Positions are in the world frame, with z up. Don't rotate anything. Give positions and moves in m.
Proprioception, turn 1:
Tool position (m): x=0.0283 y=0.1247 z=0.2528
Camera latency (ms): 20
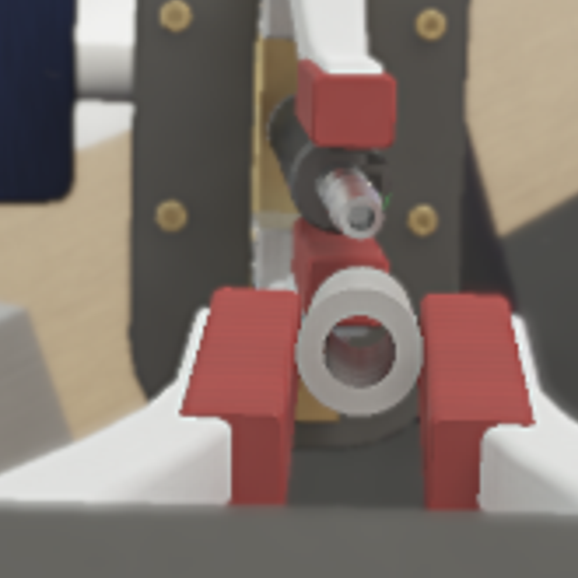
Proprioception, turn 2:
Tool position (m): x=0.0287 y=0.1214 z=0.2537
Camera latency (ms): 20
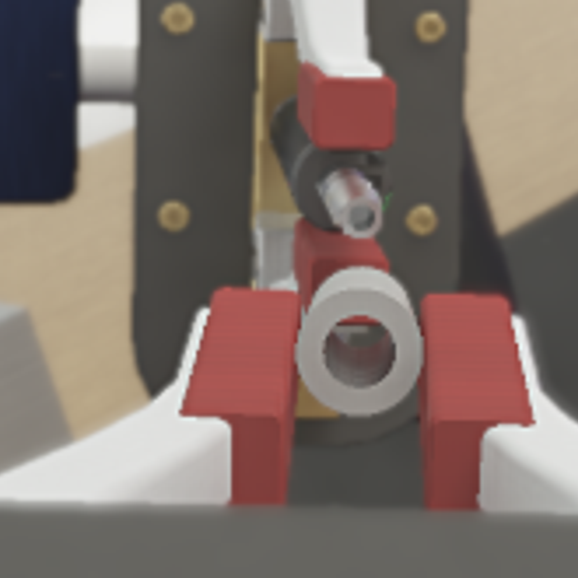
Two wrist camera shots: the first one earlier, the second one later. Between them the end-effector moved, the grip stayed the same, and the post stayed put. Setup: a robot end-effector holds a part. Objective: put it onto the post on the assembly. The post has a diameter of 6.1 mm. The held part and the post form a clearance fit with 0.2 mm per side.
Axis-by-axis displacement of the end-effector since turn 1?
x=0.0004 y=-0.0033 z=0.0009
